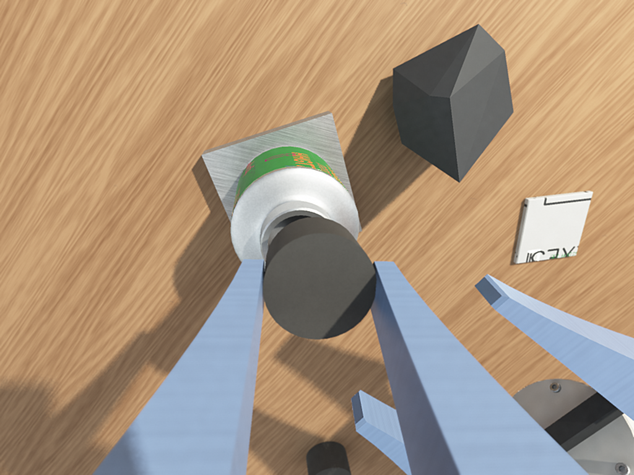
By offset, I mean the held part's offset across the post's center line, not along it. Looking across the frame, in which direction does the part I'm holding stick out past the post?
To the right.

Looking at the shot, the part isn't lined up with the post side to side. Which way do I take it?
Left

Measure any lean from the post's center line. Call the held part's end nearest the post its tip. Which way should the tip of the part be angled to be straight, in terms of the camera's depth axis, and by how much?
Toward the camera, 10°

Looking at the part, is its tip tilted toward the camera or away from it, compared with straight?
away

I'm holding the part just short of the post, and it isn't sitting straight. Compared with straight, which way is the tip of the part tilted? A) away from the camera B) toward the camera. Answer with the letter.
A

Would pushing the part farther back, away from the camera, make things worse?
Yes

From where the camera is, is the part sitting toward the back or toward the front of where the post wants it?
back
